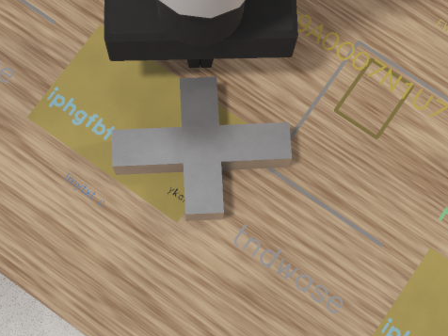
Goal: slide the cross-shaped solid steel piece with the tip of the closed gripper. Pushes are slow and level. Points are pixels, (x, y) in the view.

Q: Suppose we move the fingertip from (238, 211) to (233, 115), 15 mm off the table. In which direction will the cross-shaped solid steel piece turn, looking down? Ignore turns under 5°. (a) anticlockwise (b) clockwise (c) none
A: a

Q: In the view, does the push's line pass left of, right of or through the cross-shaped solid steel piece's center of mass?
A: Right of it

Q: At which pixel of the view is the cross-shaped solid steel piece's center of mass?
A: (201, 148)

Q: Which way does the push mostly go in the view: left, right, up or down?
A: up
